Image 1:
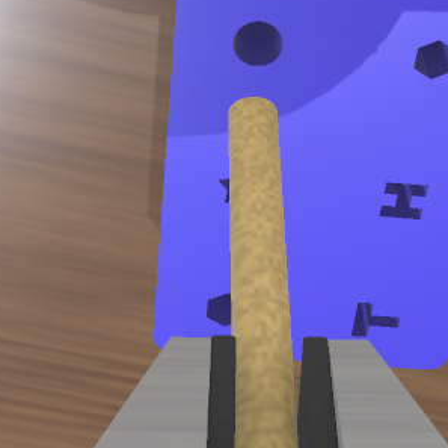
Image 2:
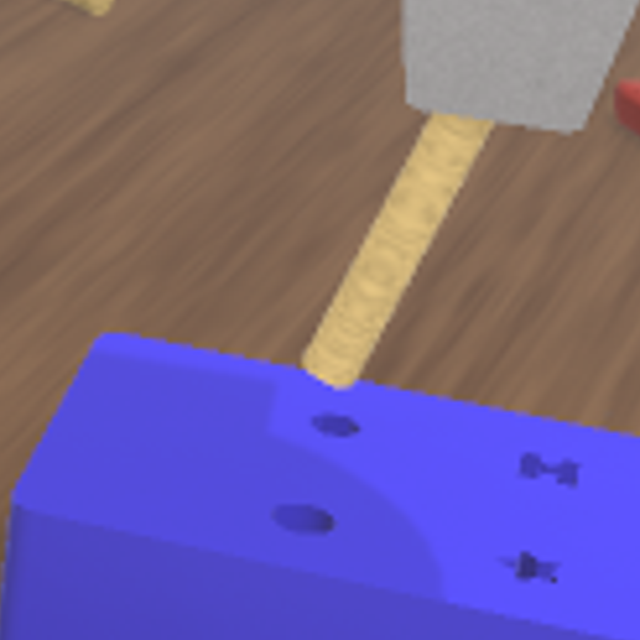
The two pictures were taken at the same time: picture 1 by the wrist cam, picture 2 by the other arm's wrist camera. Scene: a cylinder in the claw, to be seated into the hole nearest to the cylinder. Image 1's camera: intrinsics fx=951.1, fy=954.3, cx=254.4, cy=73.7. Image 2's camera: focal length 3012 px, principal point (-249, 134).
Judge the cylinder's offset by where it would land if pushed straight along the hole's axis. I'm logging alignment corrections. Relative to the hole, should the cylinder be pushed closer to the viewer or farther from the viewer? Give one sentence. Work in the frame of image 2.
It should be pushed farther from the viewer.

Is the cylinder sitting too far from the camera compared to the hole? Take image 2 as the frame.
No

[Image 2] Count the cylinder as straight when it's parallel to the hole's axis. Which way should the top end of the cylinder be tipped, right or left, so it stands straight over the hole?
It should be tipped left.

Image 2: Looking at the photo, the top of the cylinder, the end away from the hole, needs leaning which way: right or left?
left

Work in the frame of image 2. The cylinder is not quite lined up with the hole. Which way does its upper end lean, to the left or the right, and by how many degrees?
To the right, 17°
